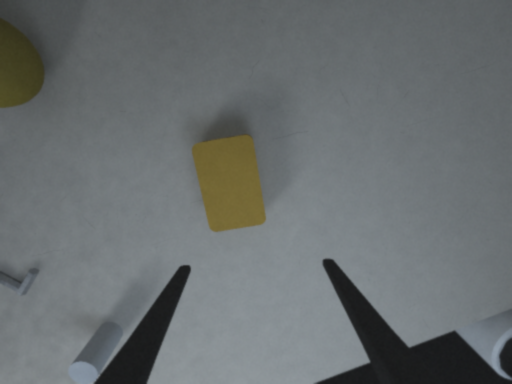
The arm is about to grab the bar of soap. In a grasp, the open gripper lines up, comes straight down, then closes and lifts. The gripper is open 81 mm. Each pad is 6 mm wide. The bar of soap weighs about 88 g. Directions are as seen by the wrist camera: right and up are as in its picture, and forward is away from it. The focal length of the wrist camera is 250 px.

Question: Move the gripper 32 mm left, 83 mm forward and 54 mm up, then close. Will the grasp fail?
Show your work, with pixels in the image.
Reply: Open fingertips: (179, 184) and (265, 181)
Their height above the table: 12 mm
Way in: clear.
The fingers overlap it by 12 mm from their tips.
Width at the pads: 54 mm
Once gripped, the pads press on it about 5° from head-on.
Weight: about 88 g
Center of mass: (231, 182), 1 mm horizontally from the middle of where it's gripped
The pads can hold that.
Answer: No.

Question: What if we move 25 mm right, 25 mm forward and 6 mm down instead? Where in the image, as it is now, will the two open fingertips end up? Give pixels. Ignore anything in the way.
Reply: (234, 266) and (347, 261)

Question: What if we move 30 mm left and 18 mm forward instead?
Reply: (153, 260) and (271, 255)

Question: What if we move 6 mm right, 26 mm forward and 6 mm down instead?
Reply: (208, 265) and (321, 260)

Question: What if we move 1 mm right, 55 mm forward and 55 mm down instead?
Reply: (208, 314) and (305, 310)

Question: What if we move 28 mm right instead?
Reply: (235, 268) and (367, 262)

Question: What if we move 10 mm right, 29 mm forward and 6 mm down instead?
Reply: (215, 263) and (325, 258)

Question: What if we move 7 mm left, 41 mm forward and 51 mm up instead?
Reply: (195, 186) and (299, 181)

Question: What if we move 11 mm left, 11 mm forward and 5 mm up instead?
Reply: (178, 254) and (300, 249)
